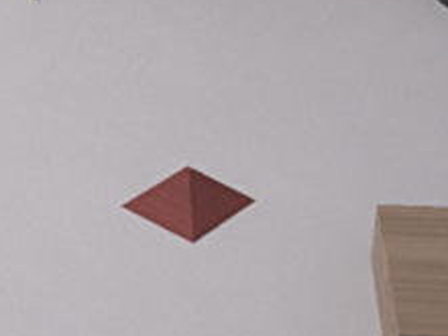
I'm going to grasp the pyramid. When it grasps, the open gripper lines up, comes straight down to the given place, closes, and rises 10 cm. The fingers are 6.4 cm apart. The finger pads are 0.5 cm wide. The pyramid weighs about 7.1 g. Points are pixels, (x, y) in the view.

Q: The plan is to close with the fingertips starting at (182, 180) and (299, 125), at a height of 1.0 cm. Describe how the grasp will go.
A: A finger hits the pyramid on the way in.
